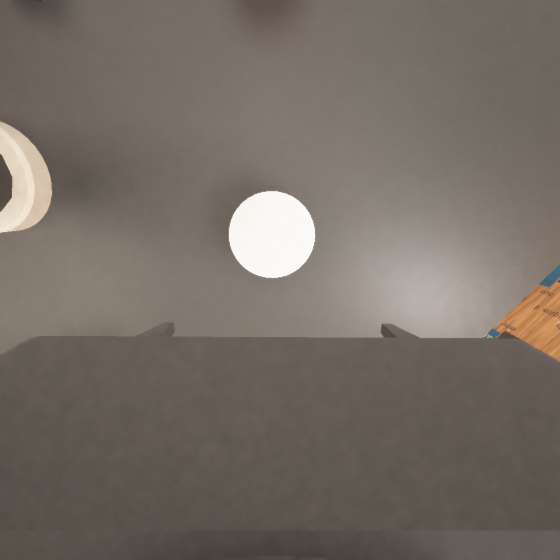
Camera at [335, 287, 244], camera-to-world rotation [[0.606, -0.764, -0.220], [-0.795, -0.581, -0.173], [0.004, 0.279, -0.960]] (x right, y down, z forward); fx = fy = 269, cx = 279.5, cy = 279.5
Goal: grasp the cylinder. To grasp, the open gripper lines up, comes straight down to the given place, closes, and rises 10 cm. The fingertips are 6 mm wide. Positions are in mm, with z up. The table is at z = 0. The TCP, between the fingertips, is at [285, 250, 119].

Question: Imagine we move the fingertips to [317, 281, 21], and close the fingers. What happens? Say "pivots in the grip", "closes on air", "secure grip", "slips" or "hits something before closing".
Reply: secure grip

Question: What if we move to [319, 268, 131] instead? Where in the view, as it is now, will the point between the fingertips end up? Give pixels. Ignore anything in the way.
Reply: [292, 258]

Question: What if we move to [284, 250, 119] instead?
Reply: [276, 329]

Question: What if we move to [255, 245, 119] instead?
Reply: [251, 373]

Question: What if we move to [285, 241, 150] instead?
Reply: [296, 374]

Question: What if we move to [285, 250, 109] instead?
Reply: [278, 318]

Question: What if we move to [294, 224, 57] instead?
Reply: [314, 301]
